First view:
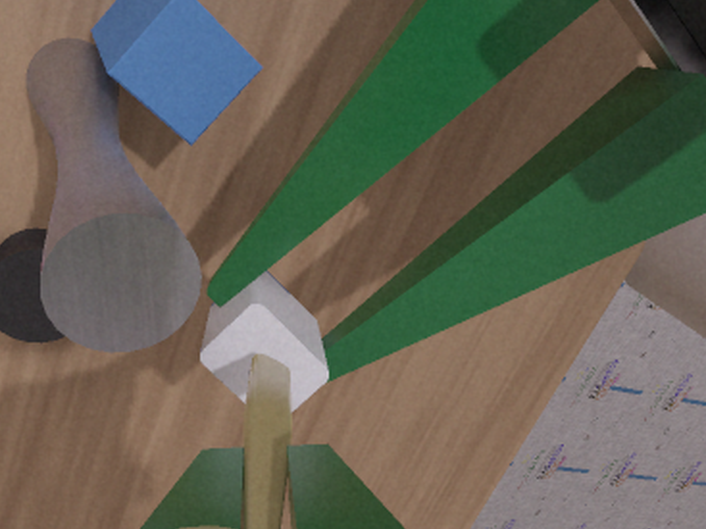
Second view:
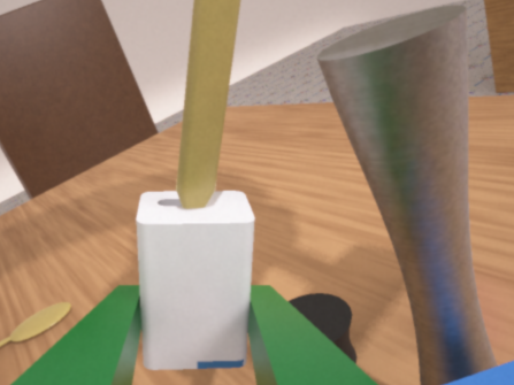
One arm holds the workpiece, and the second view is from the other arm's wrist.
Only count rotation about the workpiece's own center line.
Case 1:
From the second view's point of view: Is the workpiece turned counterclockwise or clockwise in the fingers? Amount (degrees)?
clockwise, 29°

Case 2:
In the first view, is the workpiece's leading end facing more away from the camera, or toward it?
away

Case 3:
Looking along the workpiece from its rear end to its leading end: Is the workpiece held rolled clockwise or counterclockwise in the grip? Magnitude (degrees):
clockwise, 29°
